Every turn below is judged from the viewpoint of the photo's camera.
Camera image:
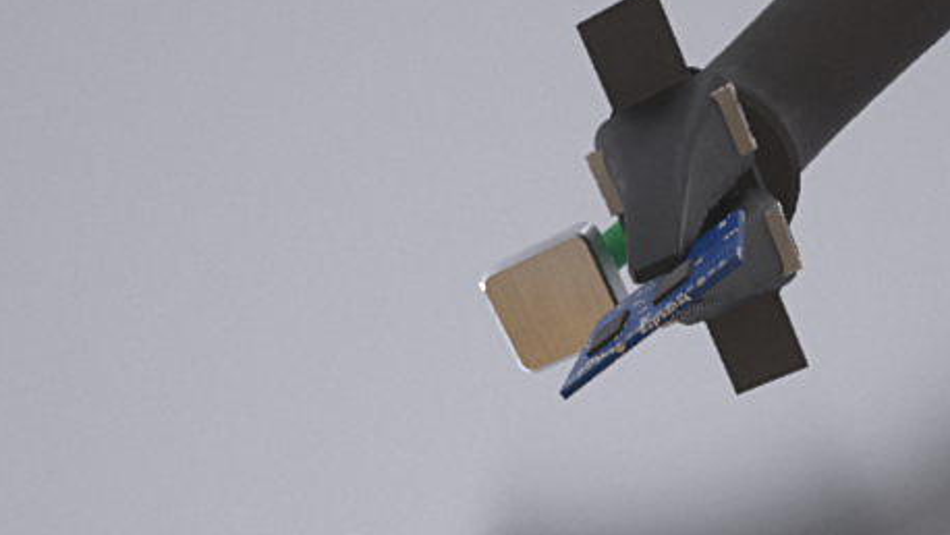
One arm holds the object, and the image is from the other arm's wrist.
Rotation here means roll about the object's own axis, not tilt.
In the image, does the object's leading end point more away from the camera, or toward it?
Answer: Toward

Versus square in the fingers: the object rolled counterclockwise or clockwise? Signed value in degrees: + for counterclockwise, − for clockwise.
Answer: 14
